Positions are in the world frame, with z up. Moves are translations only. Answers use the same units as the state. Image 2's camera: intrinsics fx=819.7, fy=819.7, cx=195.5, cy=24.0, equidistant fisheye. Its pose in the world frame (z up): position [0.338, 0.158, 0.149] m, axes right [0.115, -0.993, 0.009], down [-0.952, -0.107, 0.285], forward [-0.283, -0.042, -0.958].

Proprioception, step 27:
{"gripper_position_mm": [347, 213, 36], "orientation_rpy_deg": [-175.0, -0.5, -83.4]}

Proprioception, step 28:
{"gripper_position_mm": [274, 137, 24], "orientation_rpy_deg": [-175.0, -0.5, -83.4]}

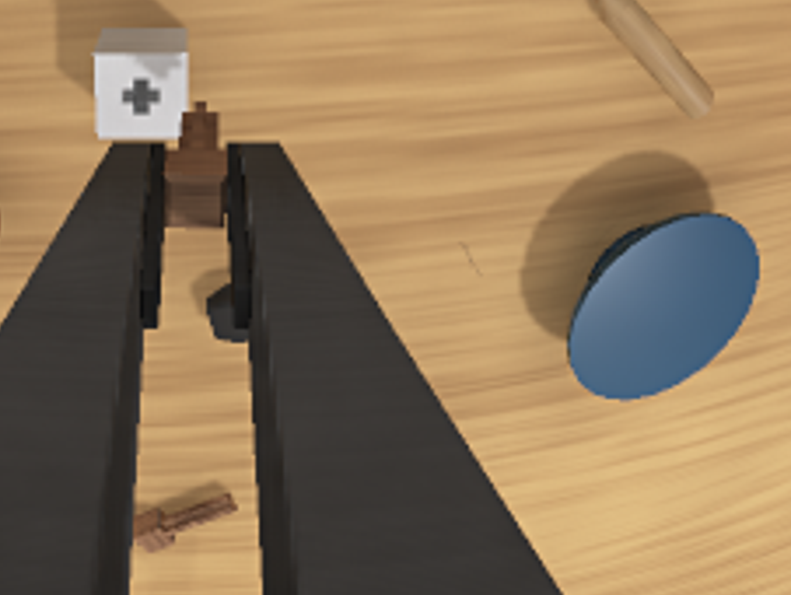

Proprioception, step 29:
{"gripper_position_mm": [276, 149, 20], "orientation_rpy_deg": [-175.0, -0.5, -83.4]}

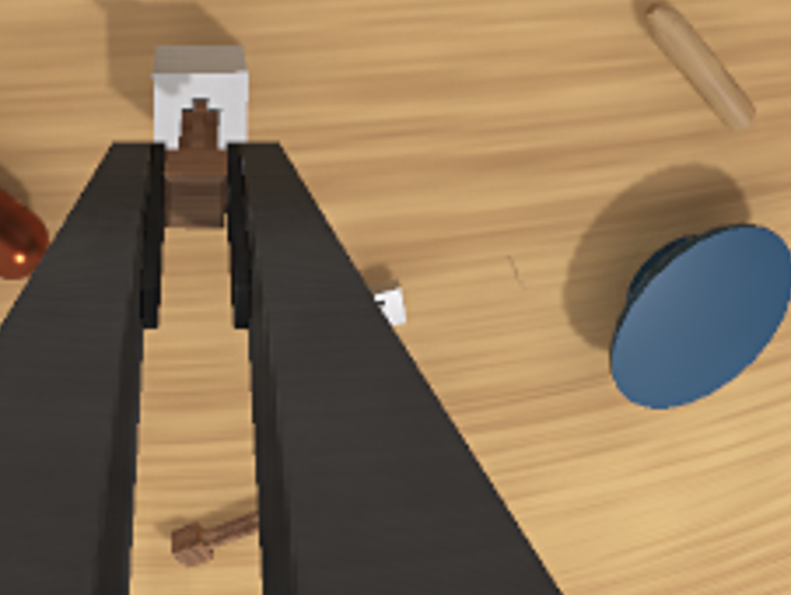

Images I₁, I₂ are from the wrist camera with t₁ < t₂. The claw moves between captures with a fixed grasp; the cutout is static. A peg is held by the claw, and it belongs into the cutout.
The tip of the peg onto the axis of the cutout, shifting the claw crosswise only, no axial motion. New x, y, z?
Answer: [273, 148, 20]
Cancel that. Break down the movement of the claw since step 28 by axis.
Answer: [2, 12, -4]
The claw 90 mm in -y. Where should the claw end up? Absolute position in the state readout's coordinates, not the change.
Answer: [276, 59, 20]
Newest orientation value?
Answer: [-175.0, -0.5, -83.4]
